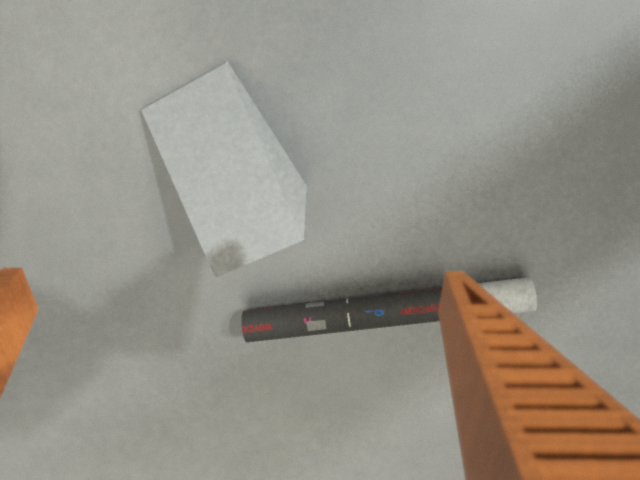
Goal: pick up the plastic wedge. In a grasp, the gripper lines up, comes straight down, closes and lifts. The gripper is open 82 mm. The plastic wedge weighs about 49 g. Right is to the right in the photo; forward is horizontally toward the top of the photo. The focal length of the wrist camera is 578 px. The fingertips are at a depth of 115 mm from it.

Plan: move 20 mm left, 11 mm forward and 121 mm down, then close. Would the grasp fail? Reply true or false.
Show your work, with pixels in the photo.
Open fingertips: [104, 39] and [334, 41]
Their height above the table: 7 mm
Way in: clear.
Between the pads: nothing. They close 11 mm to the side of it.
Answer: true

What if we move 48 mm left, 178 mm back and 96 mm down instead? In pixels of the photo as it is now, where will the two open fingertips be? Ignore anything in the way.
[117, 425] and [276, 426]

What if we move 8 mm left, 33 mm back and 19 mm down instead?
[65, 335] and [382, 338]

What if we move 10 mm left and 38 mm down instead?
[53, 189] and [378, 192]
